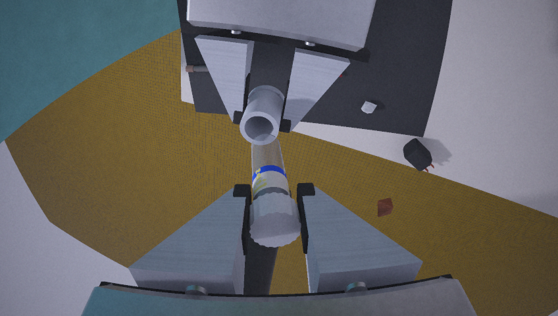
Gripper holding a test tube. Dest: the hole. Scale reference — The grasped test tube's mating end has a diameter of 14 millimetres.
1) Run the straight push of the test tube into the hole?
No. Tilt the test tube's rear end 9 degrees left and 7 degrees to the far side, pivoting on its leading end. Move the test tube 5.2 mm left and 2.6 mm to the near side. Then slide it straight in.
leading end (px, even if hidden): (265, 145)
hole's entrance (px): (258, 128)
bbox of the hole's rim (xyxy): [244, 116, 273, 141]
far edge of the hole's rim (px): (256, 140)
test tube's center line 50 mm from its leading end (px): (274, 219)
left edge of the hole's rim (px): (244, 125)
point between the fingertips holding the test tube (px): (274, 192)
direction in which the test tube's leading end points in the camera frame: [-0.10, -0.54, 0.83]
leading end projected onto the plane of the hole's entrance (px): (267, 135)
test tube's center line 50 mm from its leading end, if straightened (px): (247, 226)
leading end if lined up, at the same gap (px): (256, 138)
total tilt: 12 degrees
